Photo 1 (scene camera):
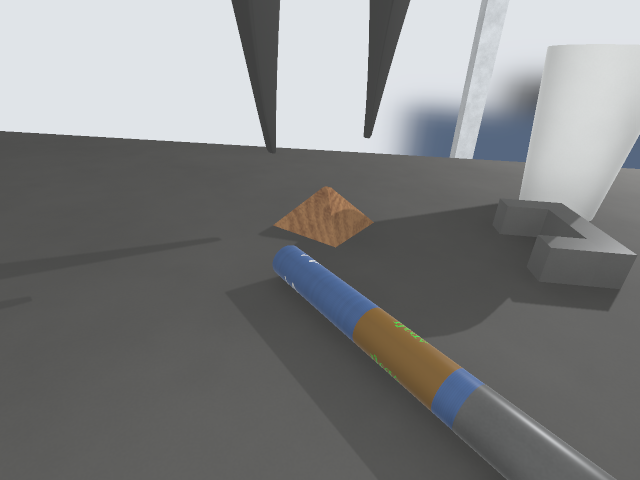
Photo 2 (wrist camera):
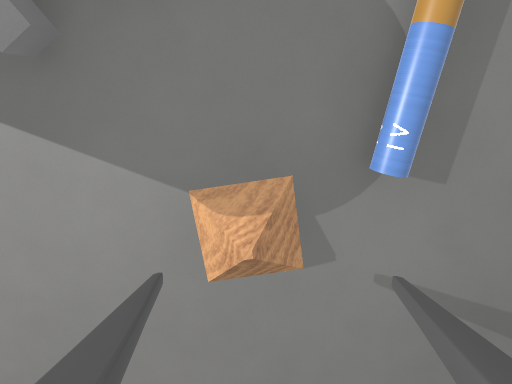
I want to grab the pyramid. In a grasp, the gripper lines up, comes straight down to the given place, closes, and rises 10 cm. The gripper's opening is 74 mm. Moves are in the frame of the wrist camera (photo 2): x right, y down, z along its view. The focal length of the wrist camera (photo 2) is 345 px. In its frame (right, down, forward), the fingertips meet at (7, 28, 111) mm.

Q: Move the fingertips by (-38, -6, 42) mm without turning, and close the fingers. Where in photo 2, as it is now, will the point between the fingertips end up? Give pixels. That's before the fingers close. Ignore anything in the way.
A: (187, 242)

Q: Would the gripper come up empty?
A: Yes.

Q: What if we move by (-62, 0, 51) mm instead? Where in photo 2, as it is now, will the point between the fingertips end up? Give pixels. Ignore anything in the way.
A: (140, 251)

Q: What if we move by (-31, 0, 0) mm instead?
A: (180, 279)

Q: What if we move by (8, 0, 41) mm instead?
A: (289, 255)

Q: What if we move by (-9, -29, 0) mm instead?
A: (249, 190)

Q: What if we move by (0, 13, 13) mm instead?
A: (276, 305)

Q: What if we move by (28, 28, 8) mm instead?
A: (358, 353)
